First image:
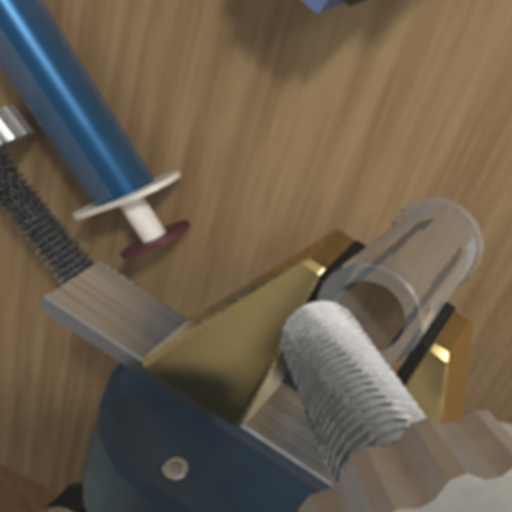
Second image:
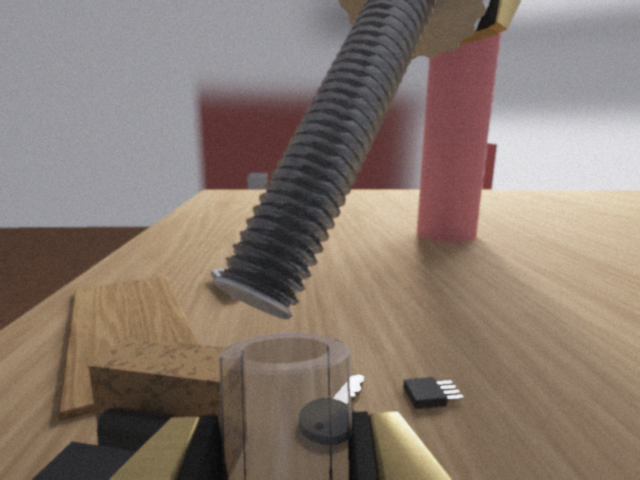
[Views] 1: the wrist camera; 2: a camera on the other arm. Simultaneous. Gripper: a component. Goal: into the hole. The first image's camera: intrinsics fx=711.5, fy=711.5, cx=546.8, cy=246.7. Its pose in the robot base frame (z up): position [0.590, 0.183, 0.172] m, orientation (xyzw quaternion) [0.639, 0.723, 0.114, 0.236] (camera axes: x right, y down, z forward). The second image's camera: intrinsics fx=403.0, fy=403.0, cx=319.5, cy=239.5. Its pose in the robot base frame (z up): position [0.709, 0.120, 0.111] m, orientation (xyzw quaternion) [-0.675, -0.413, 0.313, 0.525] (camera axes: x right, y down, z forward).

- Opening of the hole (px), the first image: [367, 316]
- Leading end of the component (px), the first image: [319, 335]
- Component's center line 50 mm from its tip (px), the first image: [407, 499]
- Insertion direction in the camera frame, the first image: [0.10, -0.27, 0.96]
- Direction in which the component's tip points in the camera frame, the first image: [-0.45, -0.21, 0.87]
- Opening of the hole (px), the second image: [285, 349]
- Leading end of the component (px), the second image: [251, 302]
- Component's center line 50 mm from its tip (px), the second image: [383, 41]
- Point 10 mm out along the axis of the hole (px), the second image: [283, 280]
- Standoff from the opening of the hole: 7.5 mm
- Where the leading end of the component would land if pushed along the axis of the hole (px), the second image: [253, 356]
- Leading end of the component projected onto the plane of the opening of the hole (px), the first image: [337, 317]
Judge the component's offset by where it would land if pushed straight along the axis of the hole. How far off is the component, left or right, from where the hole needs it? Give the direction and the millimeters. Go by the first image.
5.2 mm left
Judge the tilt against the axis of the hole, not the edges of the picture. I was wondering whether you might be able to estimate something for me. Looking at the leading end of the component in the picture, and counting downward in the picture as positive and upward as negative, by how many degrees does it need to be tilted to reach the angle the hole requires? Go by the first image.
-2°
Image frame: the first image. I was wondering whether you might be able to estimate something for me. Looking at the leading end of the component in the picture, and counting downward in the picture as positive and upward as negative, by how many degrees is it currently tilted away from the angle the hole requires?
+2°
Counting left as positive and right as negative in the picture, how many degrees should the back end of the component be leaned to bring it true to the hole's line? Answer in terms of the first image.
32°
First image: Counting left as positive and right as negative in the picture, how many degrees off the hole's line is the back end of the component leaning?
-32°
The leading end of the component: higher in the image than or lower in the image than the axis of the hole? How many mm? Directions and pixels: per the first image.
Lower, 0.4 mm
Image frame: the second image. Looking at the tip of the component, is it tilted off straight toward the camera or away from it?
Toward
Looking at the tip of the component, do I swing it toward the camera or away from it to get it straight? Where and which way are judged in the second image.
Away
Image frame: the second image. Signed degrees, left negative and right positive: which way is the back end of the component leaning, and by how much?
+28°
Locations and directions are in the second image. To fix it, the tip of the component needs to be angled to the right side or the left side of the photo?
It needs to be angled to the right side.
